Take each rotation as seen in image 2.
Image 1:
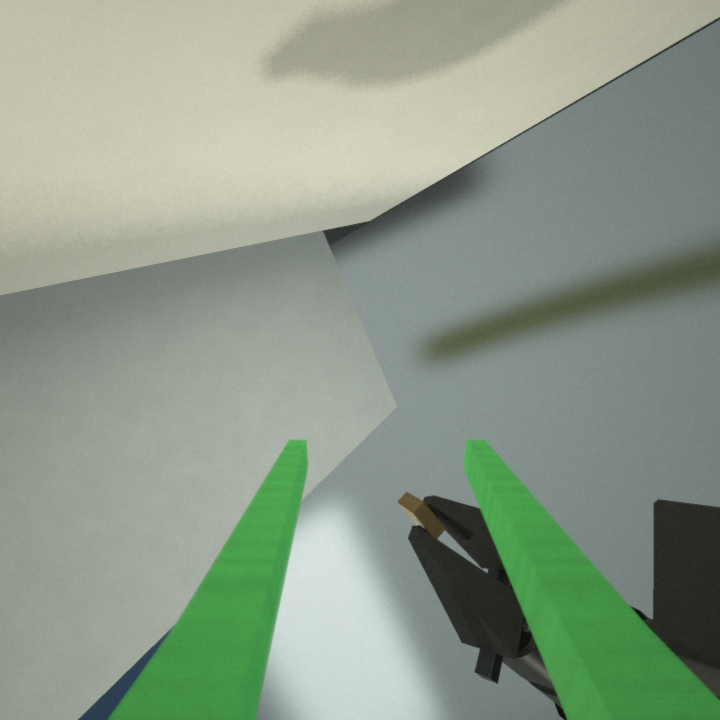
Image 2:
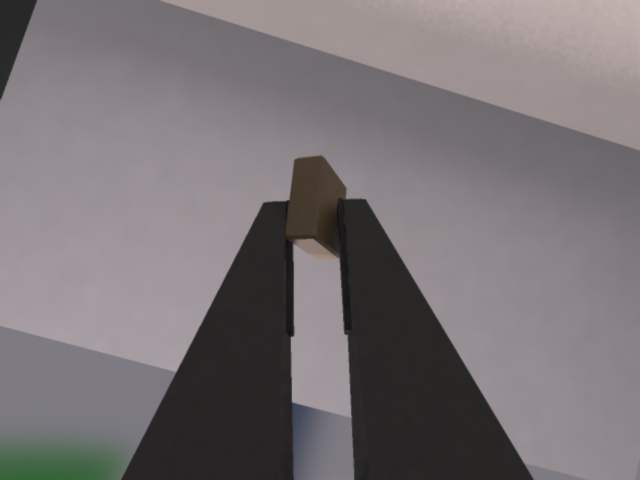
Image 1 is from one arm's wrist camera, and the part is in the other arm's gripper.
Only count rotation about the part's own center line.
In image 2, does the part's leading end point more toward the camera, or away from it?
away
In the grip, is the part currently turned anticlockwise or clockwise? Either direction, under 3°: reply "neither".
anticlockwise
